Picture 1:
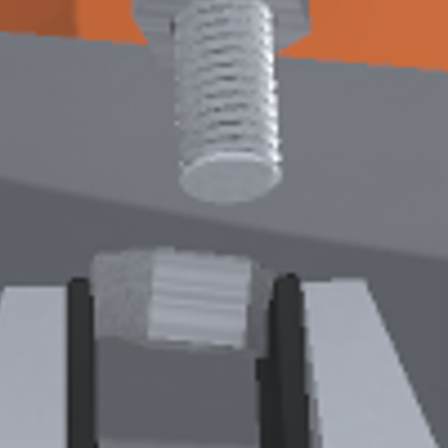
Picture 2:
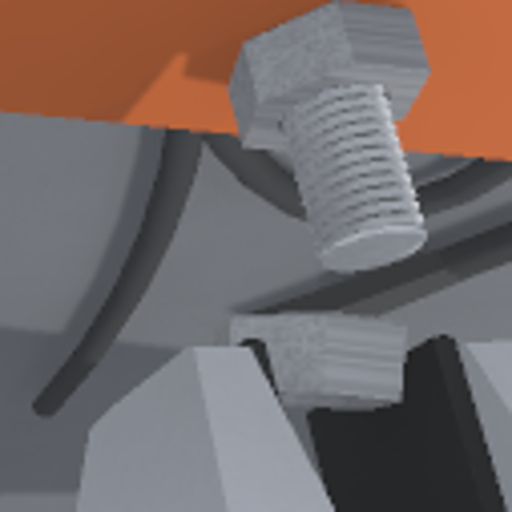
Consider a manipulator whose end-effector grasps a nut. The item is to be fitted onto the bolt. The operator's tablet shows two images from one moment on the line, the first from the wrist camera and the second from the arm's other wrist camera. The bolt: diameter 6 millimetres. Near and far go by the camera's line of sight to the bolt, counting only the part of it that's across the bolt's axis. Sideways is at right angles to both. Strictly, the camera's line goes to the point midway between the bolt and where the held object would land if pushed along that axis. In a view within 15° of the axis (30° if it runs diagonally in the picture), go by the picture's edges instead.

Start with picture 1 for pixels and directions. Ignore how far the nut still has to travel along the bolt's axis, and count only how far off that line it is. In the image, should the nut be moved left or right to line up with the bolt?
Right
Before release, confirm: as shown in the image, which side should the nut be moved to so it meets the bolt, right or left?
Right
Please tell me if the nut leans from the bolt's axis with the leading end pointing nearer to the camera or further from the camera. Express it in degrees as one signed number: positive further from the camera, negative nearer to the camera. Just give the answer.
-18
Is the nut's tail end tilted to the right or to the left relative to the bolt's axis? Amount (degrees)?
Left, 7°
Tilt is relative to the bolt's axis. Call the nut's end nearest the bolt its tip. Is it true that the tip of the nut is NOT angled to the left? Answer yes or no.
yes
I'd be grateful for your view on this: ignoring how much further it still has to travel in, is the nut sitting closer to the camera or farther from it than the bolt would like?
farther
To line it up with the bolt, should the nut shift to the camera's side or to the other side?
the camera's side
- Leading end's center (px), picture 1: (185, 261)
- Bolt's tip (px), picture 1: (230, 181)
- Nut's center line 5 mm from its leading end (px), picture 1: (178, 344)
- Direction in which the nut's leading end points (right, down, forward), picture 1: [0.09, -1.00, 0.02]
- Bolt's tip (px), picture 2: (372, 251)
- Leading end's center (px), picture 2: (306, 323)
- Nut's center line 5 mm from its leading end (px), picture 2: (300, 398)
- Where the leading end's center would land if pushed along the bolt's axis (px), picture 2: (295, 281)
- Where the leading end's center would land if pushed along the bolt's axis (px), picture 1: (183, 214)
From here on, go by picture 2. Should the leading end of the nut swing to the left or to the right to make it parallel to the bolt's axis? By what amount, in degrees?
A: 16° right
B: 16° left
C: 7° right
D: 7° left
B
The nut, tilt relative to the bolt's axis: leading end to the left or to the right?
Right
